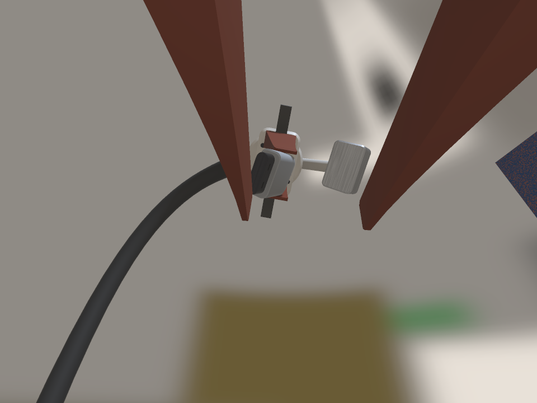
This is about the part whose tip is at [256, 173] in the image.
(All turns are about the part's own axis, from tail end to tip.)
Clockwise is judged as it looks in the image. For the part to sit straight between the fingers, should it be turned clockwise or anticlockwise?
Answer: anticlockwise
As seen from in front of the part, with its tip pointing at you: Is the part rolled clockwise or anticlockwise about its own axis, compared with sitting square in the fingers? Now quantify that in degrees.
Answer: clockwise, 9.6 degrees
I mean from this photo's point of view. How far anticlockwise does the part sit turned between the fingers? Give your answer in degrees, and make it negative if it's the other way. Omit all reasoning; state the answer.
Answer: -9.6
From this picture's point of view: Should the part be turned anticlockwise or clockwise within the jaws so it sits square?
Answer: anticlockwise
